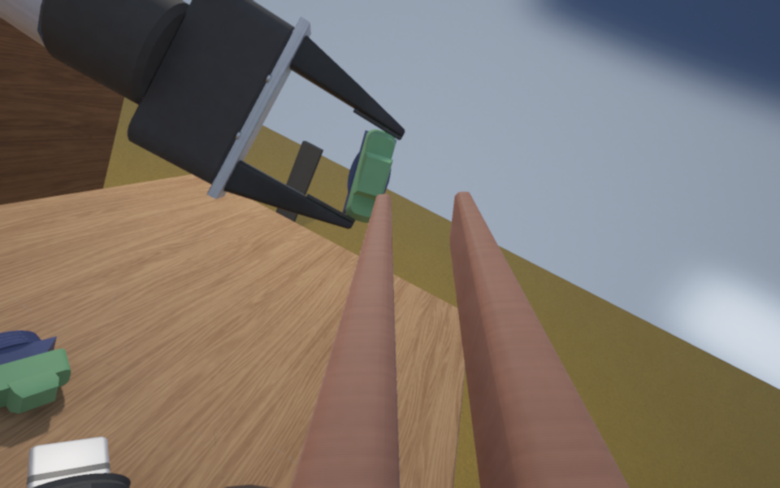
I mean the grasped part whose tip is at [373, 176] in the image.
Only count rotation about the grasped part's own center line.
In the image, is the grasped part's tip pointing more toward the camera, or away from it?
Toward
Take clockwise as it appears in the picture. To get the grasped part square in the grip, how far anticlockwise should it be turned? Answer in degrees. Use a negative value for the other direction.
-13.6
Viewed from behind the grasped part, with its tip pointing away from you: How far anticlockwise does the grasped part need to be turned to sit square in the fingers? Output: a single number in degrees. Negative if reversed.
13.6
